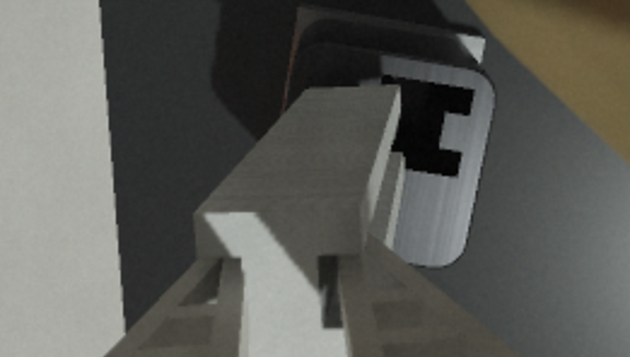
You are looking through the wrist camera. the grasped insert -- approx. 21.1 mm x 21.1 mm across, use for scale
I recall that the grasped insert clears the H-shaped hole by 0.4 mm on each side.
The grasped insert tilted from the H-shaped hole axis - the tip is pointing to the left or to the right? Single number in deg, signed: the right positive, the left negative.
6
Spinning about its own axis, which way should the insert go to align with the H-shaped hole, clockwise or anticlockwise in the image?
It should go clockwise.
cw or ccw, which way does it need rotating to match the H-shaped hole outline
cw
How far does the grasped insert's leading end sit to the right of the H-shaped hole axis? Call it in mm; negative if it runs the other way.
-15.5
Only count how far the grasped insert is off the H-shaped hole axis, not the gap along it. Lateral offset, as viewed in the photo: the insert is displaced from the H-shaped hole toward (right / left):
Left
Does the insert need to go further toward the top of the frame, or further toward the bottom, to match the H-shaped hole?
Further toward the bottom
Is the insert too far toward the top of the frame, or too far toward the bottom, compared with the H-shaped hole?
Too far toward the top
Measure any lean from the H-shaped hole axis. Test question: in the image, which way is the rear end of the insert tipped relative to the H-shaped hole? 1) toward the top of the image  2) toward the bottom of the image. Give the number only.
1
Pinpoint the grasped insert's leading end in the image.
x=355, y=132
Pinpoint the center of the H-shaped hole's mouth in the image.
x=420, y=126
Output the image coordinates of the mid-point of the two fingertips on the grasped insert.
x=291, y=252
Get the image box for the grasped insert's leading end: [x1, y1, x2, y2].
[307, 84, 403, 178]
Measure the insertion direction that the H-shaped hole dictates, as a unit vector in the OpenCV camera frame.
[0.05, -0.19, 0.98]
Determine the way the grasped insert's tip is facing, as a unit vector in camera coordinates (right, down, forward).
[0.15, -0.14, 0.98]
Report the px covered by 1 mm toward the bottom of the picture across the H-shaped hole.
4.1
